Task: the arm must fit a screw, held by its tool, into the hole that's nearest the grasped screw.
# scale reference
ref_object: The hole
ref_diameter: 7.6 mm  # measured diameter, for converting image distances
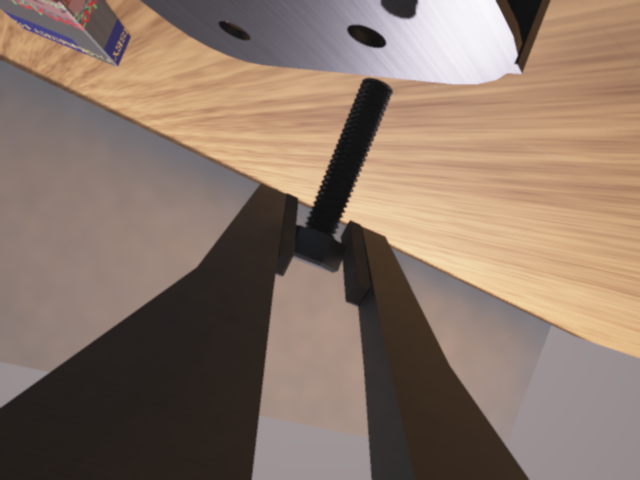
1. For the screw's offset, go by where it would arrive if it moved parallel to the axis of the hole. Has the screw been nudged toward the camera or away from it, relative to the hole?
Toward it
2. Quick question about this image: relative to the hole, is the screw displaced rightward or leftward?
It's displaced rightward.
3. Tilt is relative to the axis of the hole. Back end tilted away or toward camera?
toward
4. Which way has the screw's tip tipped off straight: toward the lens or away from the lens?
Away from the lens, by 2°.
